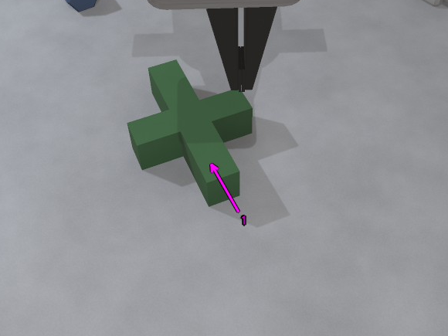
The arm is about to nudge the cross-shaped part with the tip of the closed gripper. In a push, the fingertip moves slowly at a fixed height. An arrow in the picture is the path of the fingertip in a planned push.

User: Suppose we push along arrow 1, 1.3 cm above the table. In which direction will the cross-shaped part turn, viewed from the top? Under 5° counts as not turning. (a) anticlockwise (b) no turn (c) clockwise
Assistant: b
